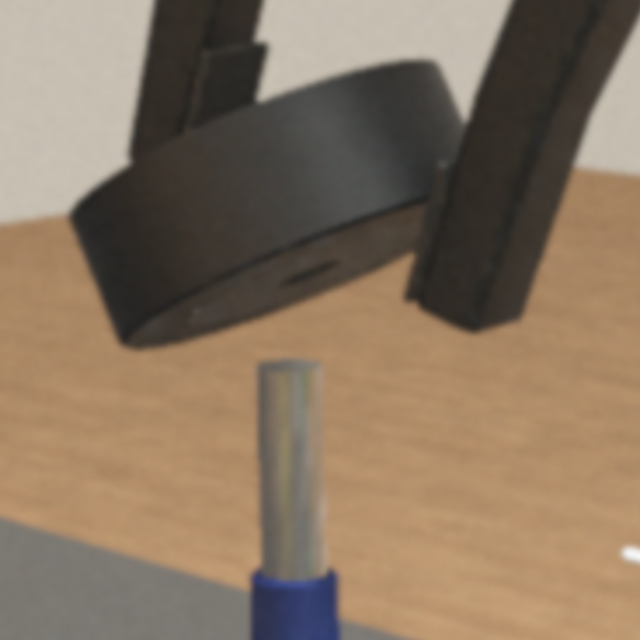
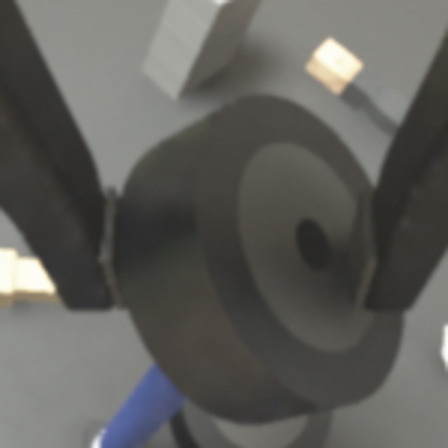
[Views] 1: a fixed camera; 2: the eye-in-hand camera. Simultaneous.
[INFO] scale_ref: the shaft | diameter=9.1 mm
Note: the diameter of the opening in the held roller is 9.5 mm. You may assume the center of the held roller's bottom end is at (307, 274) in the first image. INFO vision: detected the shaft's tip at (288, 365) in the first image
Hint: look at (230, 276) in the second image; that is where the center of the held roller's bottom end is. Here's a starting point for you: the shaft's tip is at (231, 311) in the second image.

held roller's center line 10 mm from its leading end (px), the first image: (279, 207)
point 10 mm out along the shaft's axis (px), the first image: (286, 293)
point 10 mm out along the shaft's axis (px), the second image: (248, 292)
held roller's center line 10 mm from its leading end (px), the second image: (271, 260)
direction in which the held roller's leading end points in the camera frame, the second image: [-0.72, 0.21, 0.66]
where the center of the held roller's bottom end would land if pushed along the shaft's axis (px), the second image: (209, 303)
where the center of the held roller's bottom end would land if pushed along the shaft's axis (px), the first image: (310, 370)

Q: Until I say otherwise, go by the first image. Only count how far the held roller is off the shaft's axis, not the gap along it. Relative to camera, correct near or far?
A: Far

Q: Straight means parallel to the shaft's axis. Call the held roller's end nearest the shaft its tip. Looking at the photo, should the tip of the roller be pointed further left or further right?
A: It should be pointed further left.

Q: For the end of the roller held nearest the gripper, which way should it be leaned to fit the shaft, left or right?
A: right

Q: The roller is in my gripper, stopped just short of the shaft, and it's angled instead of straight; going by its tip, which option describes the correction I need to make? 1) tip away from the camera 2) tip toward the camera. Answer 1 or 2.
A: 1

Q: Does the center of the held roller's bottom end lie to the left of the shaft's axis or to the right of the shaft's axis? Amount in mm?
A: 2.9 mm right
